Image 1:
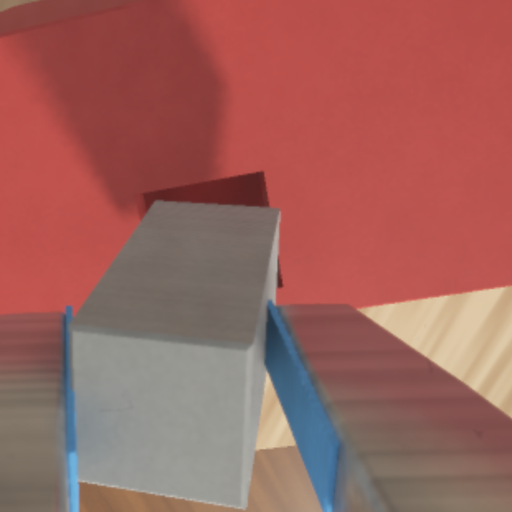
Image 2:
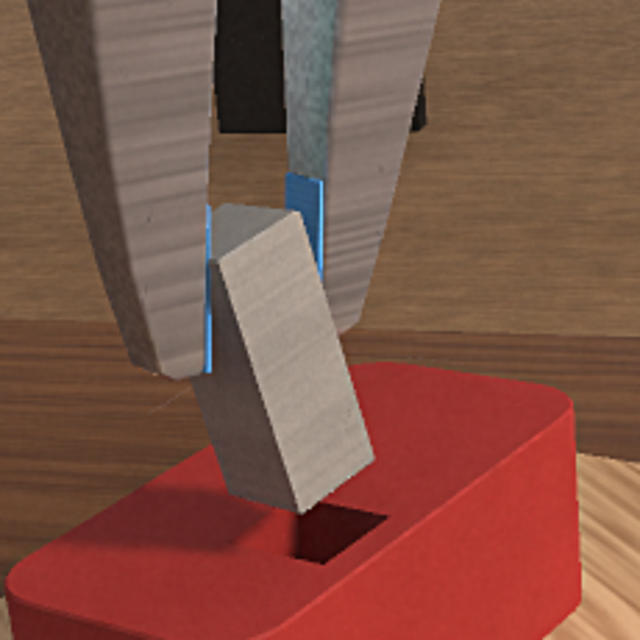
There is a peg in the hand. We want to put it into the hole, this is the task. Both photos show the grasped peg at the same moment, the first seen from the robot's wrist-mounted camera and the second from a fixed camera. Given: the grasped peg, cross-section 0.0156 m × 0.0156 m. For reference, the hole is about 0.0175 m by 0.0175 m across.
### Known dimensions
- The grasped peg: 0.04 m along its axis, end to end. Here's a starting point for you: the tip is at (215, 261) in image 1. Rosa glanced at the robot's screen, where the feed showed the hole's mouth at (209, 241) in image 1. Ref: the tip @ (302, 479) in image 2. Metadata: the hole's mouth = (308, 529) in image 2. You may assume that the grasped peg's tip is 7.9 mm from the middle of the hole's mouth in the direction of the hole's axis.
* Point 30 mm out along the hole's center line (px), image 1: (224, 351)
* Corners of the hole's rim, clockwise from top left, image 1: (134, 194), (263, 170), (283, 287), (159, 306)
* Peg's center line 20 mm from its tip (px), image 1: (191, 323)
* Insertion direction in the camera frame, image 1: [0.13, -0.34, 0.93]
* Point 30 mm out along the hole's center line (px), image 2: (288, 338)
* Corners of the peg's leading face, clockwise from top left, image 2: (234, 495), (303, 446), (371, 462), (301, 514)
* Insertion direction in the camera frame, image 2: [0.12, 0.91, 0.40]
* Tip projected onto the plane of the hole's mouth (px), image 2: (307, 527)
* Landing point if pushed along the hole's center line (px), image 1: (211, 237)
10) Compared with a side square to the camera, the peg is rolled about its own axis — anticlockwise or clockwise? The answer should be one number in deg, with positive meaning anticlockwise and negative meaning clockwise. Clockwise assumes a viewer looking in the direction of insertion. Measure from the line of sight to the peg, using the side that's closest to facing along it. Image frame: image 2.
+36
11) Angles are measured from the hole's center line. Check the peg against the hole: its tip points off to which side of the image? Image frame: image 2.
Right
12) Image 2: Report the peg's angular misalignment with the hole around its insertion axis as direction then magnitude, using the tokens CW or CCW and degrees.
CW 11
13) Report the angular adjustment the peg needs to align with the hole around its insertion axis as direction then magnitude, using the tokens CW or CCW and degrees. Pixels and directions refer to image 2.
CCW 11
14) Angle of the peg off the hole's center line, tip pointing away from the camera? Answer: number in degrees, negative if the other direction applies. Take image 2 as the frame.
+4
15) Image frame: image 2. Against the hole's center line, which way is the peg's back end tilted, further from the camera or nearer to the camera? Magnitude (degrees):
4° nearer
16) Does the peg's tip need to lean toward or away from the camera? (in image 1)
It needs to lean toward the camera.
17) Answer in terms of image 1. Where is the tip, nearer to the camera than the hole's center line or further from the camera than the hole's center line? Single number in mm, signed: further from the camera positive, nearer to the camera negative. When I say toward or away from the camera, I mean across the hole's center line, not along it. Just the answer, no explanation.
-0.5
